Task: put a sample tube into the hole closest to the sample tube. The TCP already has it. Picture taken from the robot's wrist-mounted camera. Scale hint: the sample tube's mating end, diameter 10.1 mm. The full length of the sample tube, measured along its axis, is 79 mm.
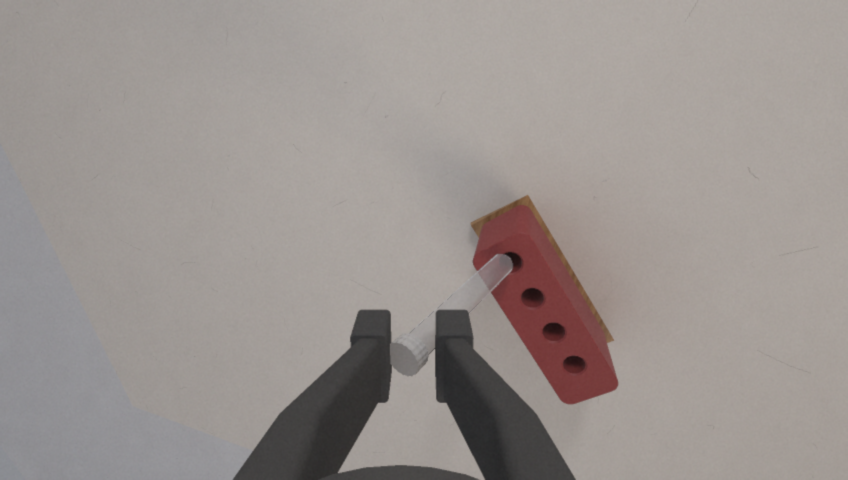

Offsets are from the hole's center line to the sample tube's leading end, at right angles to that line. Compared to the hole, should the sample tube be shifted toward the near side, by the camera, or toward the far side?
Toward the far side, 1.9 mm.

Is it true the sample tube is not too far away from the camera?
Yes

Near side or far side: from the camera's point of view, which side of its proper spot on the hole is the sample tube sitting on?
Near side

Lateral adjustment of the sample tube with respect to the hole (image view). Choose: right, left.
Right

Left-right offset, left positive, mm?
3.2 mm

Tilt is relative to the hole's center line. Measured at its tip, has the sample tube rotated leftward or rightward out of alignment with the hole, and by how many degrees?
Rightward, 21°

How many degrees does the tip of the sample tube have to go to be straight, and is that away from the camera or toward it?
3°, away from the camera
